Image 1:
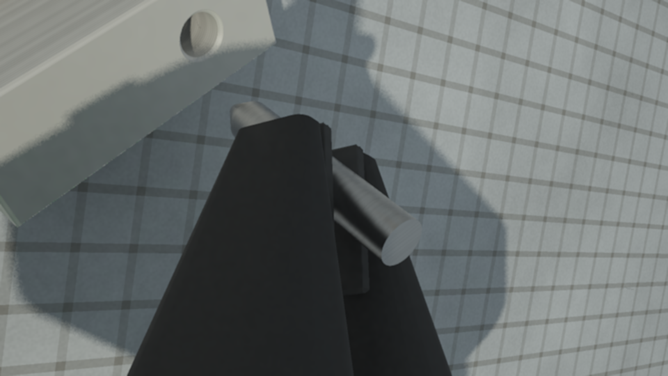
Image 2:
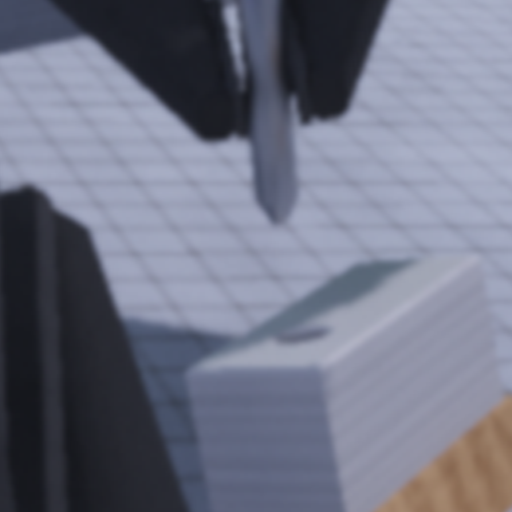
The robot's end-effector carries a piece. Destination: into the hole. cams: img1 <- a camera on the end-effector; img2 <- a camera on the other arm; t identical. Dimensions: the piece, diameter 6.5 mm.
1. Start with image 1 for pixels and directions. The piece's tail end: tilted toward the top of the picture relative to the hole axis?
No
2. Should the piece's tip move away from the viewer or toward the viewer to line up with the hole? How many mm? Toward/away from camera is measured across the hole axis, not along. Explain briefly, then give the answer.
Image 1: leading end at (235, 110), hole at (202, 36)
Image 2: leading end at (279, 224), hole at (301, 334)
Let g be the gap along the axis, d the offset away from image 1's camera, and s the offset downward in image 1
s ≈ 7.7 mm
In image 1 it looks 9.0 mm out along the axis: 0.67 g + 0.74 d - 0.04 s = 9.0
In image 2 it looks 16.0 mm out along the axis: 0.97 g - 0.03 d + 0.25 s = 16.0
Solving: g = 14.5 mm, d = -0.5 mm
Answer: Away, 0.5 mm
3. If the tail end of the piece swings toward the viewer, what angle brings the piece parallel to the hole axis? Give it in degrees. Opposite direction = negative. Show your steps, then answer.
Leading end at (235, 110)
30 mm back along its center line: (363, 211)
If it were straight, that would be at (386, 196)
The difference has a component of 11.1 px toward the viewer
At about 3.89 px/mm, that's 11.1 / 3.89 = 2.9 mm
Its tail end leans asin(2.9 / 30) = 6° that way, so its leading end points away from the viewer
Answer: -6
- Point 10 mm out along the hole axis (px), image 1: (241, 56)
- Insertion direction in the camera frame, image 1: [-0.72, -0.43, 0.55]
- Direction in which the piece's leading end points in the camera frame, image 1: [-0.62, -0.49, 0.61]
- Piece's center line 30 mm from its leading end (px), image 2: (259, 13)
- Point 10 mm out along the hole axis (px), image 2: (288, 266)
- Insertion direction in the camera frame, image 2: [0.21, 0.95, 0.21]
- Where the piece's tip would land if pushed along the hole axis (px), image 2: (297, 321)
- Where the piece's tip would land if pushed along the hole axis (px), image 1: (177, 77)
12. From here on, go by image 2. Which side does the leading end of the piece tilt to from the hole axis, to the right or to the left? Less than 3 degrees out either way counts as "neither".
Left
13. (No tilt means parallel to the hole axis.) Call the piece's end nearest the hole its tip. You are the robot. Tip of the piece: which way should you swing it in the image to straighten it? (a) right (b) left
a
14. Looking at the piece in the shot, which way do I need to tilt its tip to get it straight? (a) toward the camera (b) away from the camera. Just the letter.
b
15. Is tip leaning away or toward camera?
toward
